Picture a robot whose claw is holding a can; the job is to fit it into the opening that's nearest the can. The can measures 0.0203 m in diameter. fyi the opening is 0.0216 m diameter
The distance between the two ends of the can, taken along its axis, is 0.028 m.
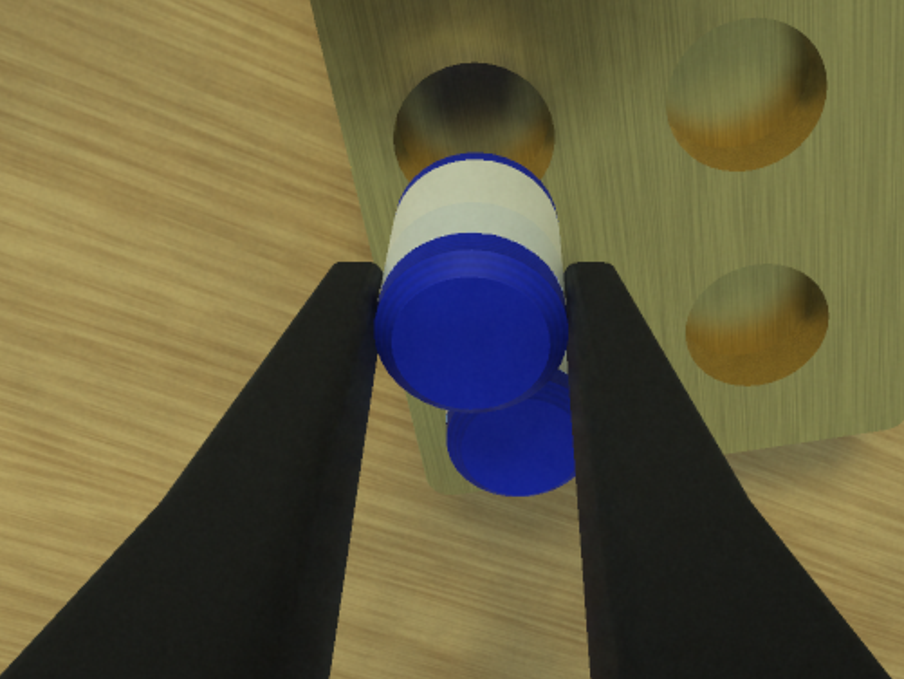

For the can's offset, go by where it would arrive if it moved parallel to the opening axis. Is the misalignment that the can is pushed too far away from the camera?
Yes
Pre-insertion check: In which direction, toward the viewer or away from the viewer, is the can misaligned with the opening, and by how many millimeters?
Away from the viewer, 5.8 mm
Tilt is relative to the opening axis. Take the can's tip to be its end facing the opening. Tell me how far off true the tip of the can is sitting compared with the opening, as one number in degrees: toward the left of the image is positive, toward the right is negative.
-2°
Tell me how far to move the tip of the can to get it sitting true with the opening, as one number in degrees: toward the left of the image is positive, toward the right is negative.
2°
